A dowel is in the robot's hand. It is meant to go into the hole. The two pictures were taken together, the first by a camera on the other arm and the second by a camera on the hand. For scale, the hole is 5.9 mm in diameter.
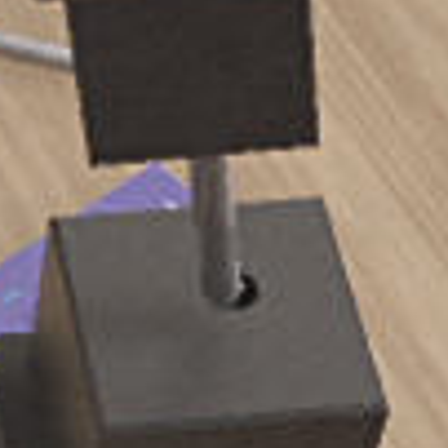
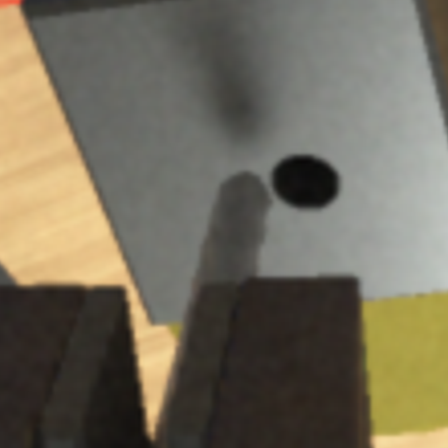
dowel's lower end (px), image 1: (222,302)
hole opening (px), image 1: (234,289)
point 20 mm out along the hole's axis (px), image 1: (258,180)
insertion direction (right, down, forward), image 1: [-0.04, 0.69, 0.73]
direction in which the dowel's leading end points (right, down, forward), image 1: [0.16, 0.71, 0.68]
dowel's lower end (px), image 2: (247,185)
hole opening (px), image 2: (305,182)
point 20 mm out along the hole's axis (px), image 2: (277,343)
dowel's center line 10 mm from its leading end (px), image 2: (233,242)
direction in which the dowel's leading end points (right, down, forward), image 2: [-0.02, -0.54, 0.84]
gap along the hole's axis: 3.1 mm
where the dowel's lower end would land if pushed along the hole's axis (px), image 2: (252,162)
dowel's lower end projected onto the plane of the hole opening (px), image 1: (219,318)

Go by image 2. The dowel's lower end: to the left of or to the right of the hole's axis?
left

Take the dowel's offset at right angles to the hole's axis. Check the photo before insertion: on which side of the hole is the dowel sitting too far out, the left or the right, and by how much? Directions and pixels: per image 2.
The left, 4.6 mm

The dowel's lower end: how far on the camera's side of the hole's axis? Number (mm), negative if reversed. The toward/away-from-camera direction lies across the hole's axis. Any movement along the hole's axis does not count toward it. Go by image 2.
0.9

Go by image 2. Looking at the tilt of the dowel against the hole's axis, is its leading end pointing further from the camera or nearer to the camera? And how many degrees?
further, 12 degrees

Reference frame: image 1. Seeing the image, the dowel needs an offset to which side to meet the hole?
The right

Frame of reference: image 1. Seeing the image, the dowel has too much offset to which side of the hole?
The left
